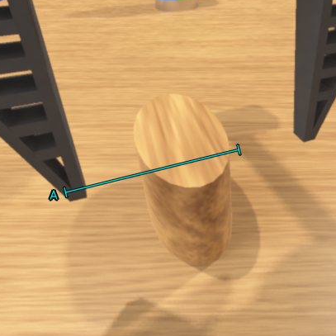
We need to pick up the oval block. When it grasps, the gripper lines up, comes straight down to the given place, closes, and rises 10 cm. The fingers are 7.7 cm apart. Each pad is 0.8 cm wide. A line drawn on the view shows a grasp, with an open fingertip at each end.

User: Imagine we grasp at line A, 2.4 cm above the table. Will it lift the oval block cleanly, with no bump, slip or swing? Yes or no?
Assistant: Yes
